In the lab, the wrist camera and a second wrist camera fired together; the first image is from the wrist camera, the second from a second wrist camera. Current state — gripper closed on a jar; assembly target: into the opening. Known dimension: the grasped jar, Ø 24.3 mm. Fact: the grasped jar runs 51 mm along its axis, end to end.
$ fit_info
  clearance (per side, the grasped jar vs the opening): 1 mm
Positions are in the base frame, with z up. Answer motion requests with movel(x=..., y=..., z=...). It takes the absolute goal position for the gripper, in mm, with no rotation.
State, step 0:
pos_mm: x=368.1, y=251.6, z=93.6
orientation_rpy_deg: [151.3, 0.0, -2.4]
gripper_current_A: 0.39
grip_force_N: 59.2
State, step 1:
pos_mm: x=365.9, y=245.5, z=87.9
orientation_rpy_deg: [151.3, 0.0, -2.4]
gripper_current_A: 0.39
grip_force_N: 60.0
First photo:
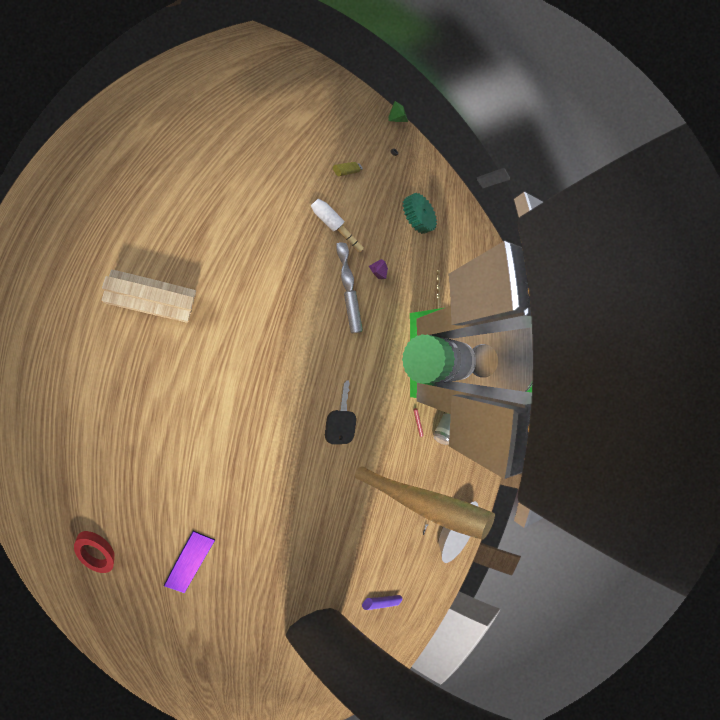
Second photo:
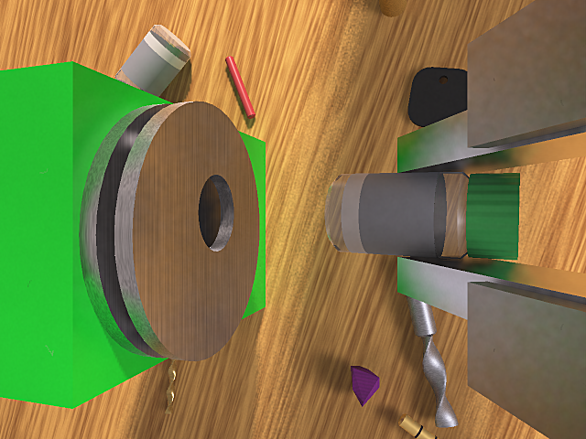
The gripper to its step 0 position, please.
movel(x=368.1, y=251.6, z=93.6)
